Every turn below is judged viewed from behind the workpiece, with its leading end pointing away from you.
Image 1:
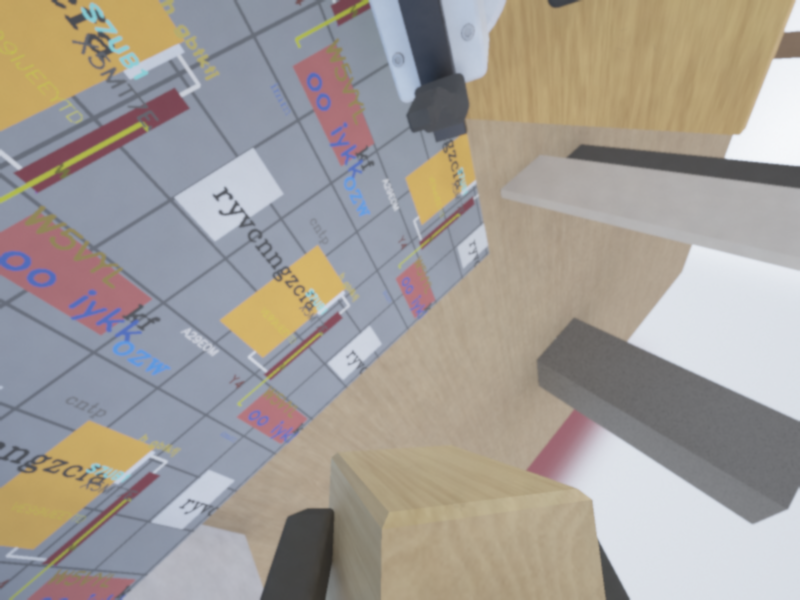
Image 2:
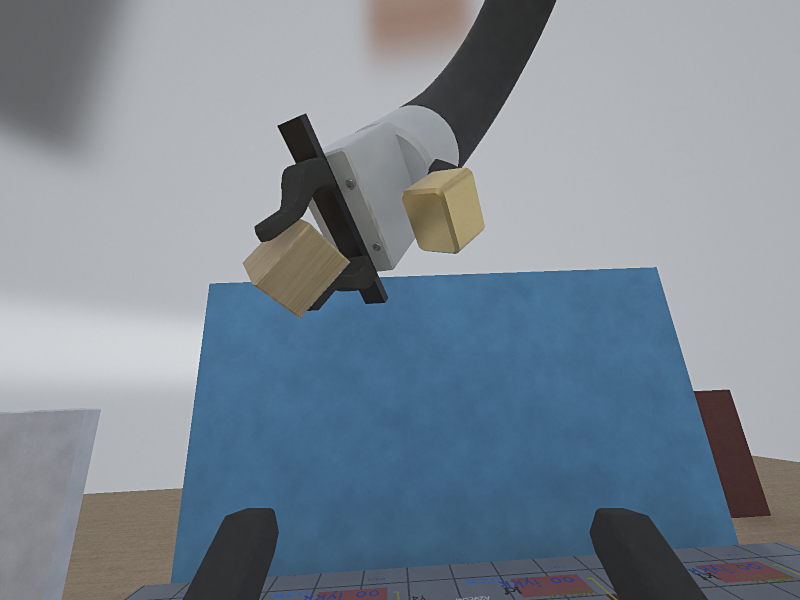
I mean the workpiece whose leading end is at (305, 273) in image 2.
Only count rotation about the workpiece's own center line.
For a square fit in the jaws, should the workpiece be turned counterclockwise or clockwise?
Counterclockwise
